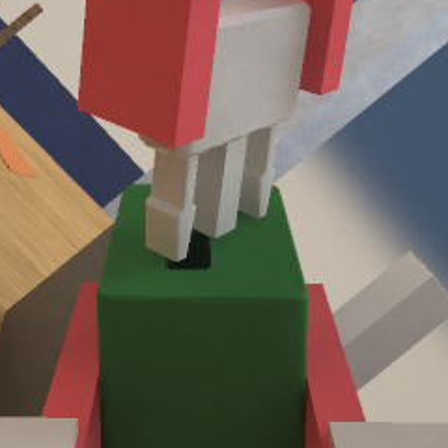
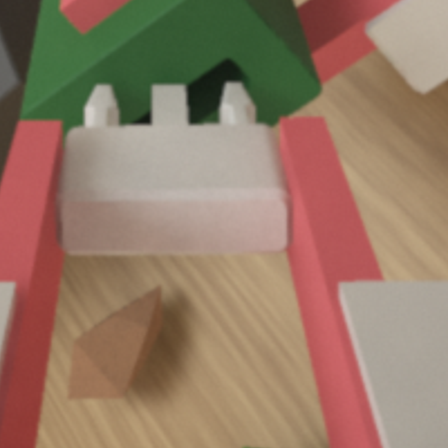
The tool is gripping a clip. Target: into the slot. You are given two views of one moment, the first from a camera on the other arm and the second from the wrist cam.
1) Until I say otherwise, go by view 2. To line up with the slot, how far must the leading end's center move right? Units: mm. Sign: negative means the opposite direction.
1.1
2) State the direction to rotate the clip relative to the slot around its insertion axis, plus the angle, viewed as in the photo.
counterclockwise, 37°
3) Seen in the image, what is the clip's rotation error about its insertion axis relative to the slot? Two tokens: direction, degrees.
clockwise 37
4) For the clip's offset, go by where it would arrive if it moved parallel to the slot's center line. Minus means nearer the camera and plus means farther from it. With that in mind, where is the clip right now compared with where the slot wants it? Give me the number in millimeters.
-3.1 mm
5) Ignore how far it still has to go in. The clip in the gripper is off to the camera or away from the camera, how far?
To the camera, 3.1 mm.
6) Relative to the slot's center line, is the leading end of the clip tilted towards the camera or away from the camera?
away
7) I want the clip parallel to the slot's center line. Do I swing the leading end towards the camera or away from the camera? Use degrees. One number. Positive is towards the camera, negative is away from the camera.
8
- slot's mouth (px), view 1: (188, 230)
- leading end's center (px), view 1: (208, 228)
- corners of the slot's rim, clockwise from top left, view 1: (169, 199), (209, 199), (211, 269), (162, 269)
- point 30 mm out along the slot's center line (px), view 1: (186, 39)
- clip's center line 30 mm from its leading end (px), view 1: (233, 39)
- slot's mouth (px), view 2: (176, 114)
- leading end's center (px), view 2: (169, 101)
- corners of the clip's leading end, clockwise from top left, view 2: (95, 84), (242, 82), (242, 117), (97, 119)
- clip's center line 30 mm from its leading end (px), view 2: (172, 204)
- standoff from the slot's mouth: 0.7 mm
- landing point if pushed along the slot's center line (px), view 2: (168, 98)
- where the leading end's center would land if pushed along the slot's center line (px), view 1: (208, 233)
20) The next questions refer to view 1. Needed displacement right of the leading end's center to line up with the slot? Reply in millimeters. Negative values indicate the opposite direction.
-3.2
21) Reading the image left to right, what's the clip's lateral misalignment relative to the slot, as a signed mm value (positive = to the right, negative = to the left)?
+3.2 mm
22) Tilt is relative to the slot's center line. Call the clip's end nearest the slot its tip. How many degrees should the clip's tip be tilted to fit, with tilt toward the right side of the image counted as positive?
7°
